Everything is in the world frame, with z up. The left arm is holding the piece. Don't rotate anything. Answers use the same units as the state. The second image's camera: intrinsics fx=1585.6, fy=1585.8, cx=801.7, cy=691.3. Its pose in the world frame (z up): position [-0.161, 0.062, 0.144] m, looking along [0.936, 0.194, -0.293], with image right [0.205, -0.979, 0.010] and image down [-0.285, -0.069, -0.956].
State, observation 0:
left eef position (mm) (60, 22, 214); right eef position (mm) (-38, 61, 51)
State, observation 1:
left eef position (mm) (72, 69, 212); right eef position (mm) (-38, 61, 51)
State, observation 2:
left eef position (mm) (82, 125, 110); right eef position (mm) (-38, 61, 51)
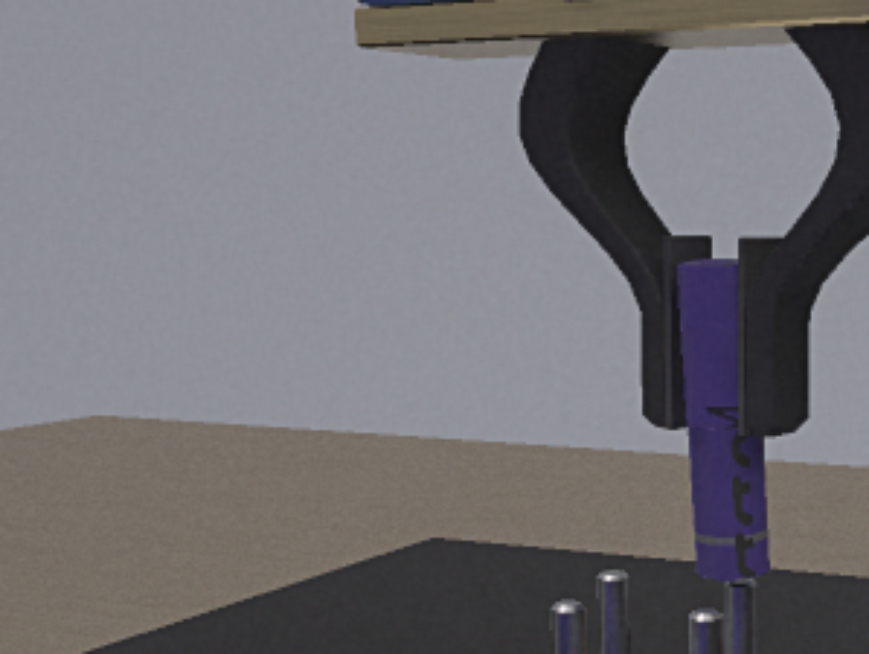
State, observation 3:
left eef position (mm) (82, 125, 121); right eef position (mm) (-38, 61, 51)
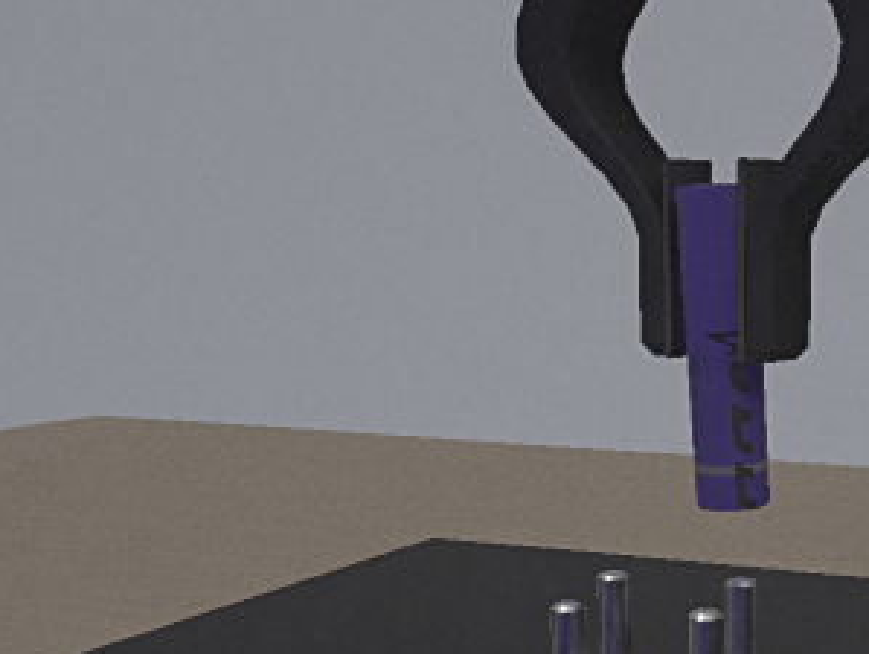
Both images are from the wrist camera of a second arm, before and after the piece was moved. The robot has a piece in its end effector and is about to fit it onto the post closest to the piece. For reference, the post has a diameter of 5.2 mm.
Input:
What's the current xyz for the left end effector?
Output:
(82, 125, 121)

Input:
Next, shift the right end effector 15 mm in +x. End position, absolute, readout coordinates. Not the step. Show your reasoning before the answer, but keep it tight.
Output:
Now at (-38, 61, 51)
Move by (15, 0, 0)
x: -38 + 15 = -23
y: 61 + 0 = 61
z: 51 + 0 = 51
=> (-23, 61, 51)
